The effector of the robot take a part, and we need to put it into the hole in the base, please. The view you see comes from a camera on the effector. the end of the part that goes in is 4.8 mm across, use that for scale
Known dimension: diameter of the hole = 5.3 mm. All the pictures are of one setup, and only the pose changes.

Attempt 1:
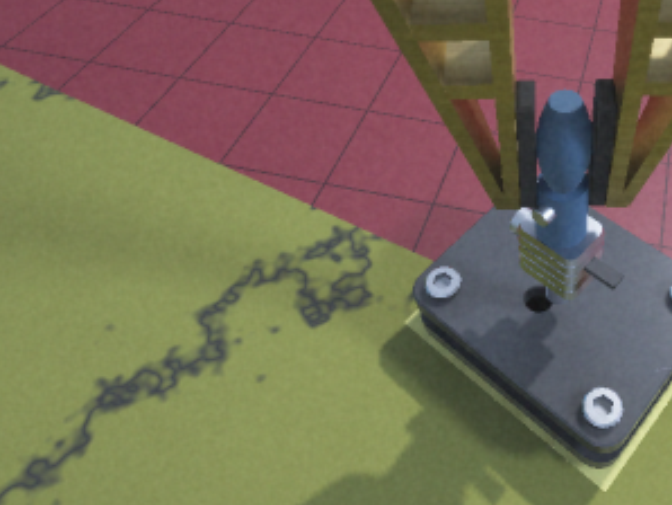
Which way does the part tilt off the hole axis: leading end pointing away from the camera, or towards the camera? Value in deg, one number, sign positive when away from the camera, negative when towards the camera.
-2
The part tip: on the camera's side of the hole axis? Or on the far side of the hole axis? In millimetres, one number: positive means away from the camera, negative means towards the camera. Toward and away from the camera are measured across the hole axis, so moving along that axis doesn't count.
-1.3
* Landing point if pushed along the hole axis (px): (558, 305)

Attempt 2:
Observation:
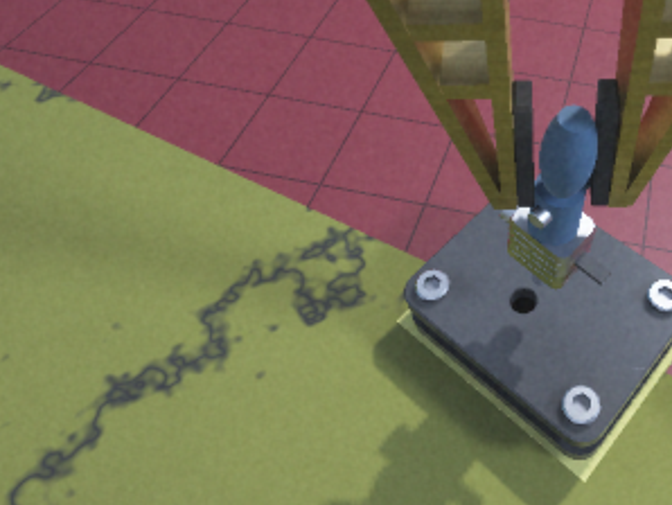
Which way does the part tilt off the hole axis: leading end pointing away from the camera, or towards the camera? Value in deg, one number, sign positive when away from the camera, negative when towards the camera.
5
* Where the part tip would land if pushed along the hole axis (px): (542, 300)

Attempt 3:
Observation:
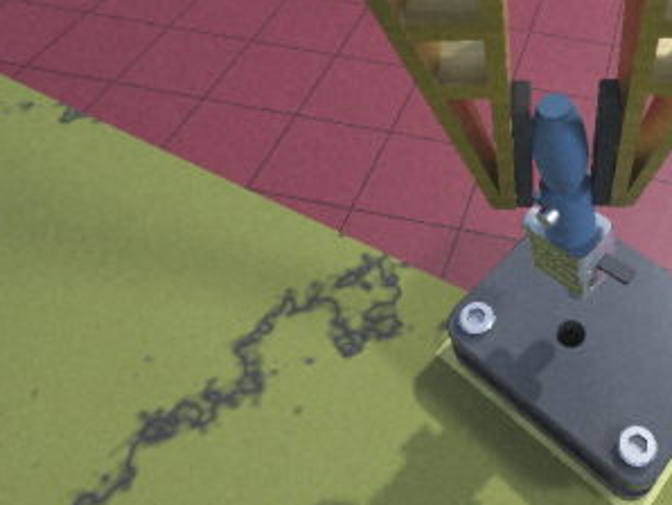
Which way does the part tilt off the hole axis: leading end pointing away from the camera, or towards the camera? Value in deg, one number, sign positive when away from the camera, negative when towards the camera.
-1
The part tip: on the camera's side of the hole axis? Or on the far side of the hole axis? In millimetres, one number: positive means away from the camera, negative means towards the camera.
4.0
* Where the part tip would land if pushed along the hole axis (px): (576, 314)

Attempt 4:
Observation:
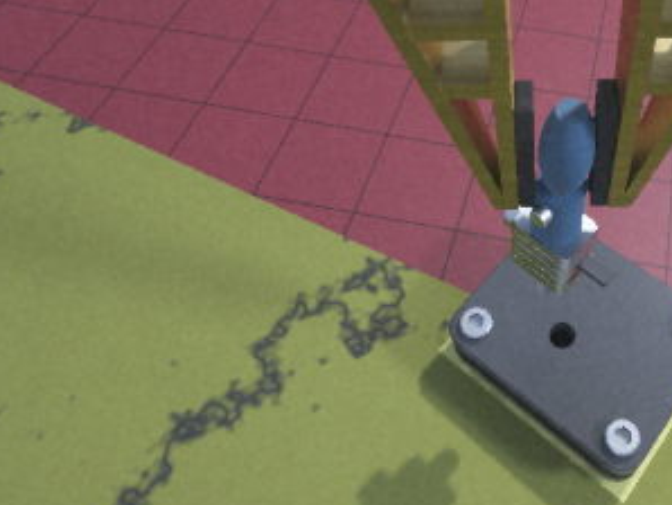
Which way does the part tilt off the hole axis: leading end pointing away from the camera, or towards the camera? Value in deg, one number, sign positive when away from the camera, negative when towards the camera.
-3
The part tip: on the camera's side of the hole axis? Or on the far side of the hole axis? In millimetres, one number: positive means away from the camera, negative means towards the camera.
1.9
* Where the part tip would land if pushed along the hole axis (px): (546, 325)

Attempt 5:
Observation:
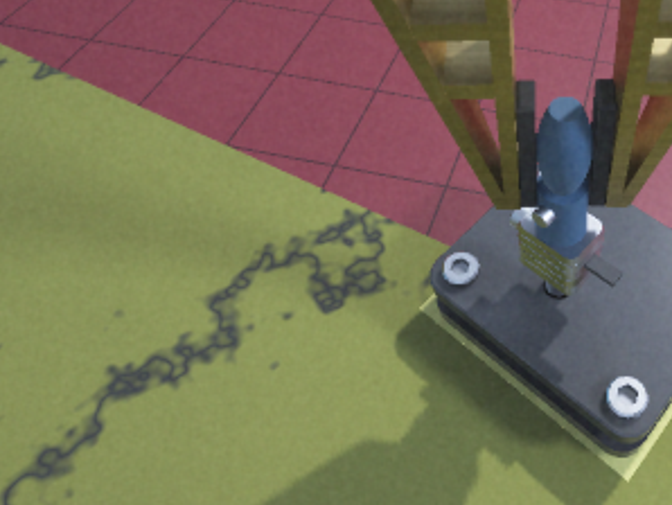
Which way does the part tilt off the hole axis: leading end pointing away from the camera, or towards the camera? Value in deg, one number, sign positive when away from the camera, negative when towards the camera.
0
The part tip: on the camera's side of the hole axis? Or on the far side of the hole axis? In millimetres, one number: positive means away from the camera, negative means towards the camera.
0.0
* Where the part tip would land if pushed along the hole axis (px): (558, 284)

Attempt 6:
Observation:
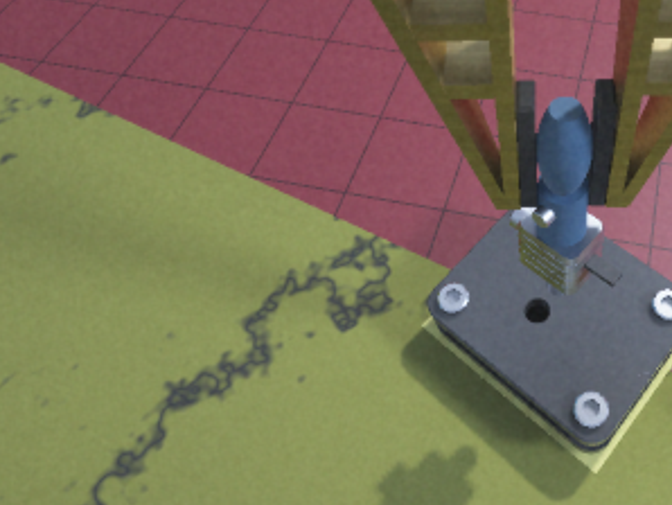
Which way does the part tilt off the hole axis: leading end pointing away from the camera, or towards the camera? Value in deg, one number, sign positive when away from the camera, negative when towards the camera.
-5
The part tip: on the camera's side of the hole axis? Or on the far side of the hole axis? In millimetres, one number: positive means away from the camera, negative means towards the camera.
-3.6
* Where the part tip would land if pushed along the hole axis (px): (560, 324)
